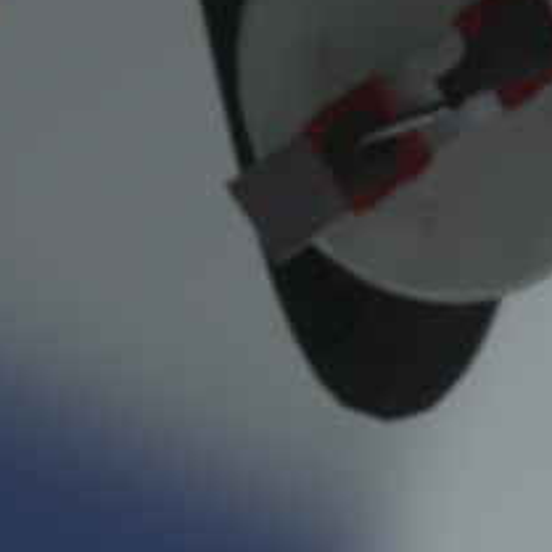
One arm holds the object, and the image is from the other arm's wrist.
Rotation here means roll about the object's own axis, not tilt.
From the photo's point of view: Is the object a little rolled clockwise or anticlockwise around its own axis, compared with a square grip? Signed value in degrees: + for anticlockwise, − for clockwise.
-14
